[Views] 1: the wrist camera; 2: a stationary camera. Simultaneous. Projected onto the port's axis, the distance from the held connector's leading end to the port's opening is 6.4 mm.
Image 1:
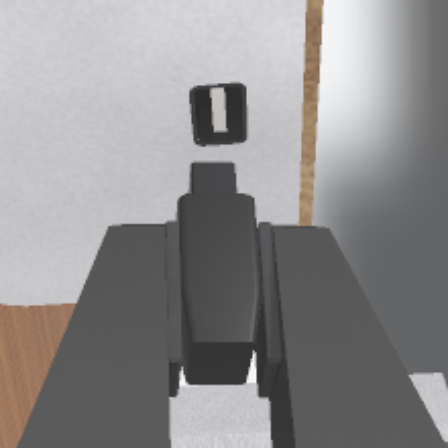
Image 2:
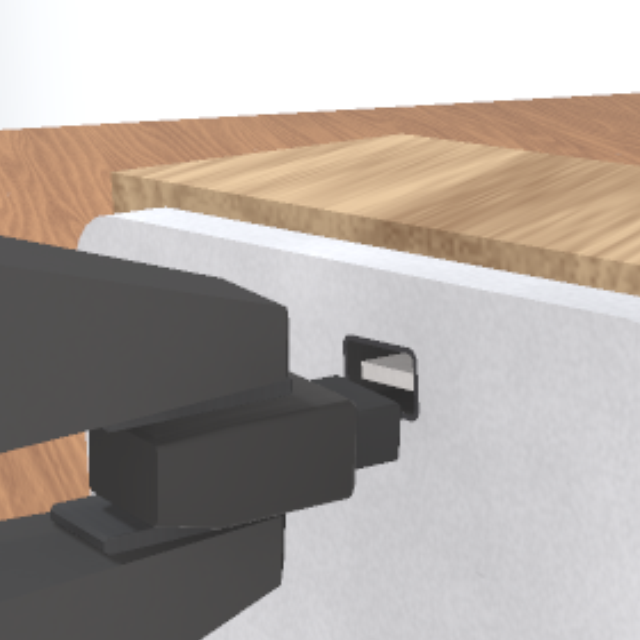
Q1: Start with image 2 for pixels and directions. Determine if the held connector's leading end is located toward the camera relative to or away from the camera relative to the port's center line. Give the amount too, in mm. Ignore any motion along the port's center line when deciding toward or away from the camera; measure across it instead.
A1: toward, 5.6 mm
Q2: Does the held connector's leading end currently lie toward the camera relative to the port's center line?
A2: yes
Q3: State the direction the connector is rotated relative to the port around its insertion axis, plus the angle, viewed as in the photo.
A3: clockwise, 7.5°
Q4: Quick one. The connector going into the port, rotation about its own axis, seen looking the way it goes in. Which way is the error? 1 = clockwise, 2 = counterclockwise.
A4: 1
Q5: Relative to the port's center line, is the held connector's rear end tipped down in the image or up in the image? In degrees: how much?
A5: up, 0.1°
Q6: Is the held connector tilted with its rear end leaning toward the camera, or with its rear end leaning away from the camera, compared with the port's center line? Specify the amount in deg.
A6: toward, 0.4°
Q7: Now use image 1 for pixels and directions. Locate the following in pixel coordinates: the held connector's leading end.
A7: (210, 185)
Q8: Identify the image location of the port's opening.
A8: (219, 115)
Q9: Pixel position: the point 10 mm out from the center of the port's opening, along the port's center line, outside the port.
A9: (222, 176)
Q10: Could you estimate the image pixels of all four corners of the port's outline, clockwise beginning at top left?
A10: (193, 89), (241, 85), (243, 140), (198, 143)
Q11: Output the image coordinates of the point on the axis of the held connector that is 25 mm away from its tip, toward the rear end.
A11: (218, 351)
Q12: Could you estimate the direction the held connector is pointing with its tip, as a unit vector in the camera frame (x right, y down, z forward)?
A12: [0.00, -0.87, 0.50]
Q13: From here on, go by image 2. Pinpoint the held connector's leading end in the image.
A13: (367, 416)
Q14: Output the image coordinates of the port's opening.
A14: (380, 377)
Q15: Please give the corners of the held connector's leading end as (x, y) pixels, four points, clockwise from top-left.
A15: (336, 372), (403, 403), (400, 461), (334, 429)
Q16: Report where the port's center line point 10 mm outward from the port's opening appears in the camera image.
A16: (295, 394)
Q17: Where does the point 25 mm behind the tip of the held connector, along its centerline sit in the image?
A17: (139, 465)
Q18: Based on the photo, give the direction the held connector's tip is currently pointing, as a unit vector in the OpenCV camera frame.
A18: [0.74, -0.18, 0.65]
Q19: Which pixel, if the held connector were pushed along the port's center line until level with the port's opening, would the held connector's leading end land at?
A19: (421, 405)
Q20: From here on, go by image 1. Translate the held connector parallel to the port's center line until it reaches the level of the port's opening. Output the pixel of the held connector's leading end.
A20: (208, 147)
